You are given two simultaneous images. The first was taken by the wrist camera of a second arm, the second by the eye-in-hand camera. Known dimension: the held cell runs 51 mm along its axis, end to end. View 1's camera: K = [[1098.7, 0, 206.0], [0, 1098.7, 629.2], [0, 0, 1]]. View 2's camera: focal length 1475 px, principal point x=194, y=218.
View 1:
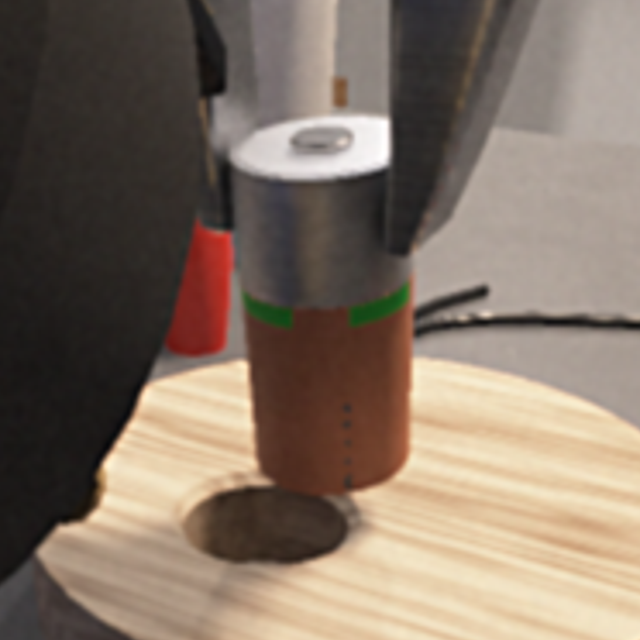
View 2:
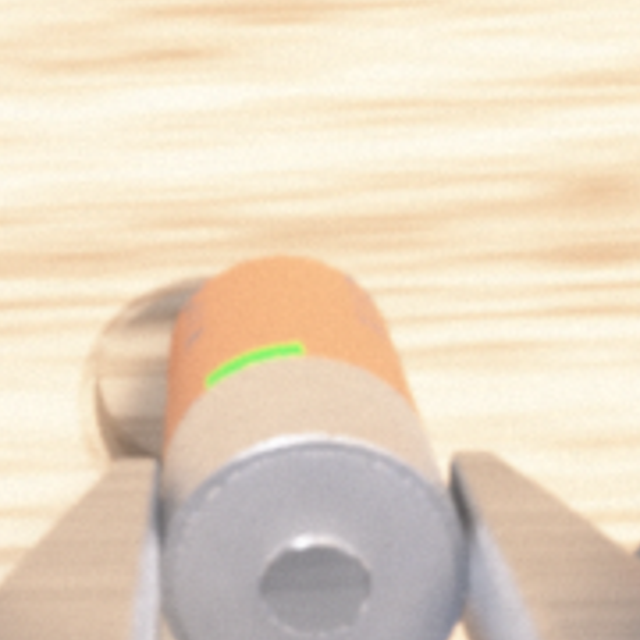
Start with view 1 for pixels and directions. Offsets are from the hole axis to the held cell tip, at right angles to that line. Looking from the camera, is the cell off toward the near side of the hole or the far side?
Far side
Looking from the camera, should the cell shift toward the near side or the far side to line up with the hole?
Near side
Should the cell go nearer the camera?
Yes
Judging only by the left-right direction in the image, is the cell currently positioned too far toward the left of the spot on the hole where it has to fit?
No
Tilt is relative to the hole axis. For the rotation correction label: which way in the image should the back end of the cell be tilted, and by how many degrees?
Right, 4.7°
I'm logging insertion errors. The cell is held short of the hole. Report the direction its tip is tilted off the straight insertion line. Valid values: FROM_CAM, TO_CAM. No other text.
FROM_CAM
